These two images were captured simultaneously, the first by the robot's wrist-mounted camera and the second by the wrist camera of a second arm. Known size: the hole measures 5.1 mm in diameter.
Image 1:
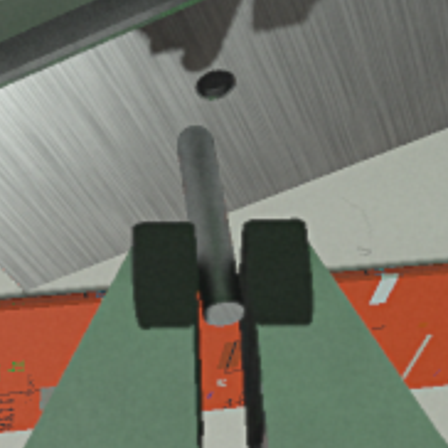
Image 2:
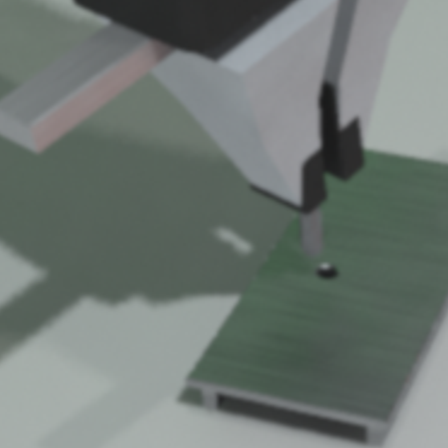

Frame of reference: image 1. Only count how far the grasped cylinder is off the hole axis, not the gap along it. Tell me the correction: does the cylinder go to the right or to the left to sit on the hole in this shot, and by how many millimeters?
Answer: To the right, 4 millimeters

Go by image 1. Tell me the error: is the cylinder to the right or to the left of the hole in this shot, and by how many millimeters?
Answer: To the left, 4 millimeters

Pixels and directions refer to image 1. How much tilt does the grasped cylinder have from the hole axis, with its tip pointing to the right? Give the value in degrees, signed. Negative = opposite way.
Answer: 4

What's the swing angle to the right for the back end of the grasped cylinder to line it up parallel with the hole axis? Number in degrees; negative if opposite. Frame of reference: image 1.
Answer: 4

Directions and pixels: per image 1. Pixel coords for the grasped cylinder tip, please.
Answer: (193, 130)

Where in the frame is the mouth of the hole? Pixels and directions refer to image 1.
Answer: (215, 85)

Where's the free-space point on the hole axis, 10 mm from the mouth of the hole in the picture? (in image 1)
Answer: (232, 140)

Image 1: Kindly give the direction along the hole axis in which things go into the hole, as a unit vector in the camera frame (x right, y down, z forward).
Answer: [-0.17, -0.81, 0.56]

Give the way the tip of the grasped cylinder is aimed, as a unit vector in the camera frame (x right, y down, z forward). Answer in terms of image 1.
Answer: [-0.10, -0.82, 0.56]

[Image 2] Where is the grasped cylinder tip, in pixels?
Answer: (313, 253)

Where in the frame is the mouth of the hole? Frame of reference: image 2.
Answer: (327, 271)

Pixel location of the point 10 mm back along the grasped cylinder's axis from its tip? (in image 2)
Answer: (309, 216)

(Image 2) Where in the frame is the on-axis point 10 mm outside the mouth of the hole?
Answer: (326, 234)

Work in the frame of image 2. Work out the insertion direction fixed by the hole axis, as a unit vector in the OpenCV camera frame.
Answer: [-0.01, 0.82, 0.58]

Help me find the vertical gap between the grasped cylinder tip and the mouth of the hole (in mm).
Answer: 7

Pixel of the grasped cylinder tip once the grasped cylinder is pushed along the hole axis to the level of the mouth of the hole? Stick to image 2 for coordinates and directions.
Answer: (313, 281)

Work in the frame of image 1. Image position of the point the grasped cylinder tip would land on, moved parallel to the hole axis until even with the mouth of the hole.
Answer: (182, 89)

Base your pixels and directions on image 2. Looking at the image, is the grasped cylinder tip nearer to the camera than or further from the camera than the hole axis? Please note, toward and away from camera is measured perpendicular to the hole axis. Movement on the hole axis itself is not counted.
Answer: nearer
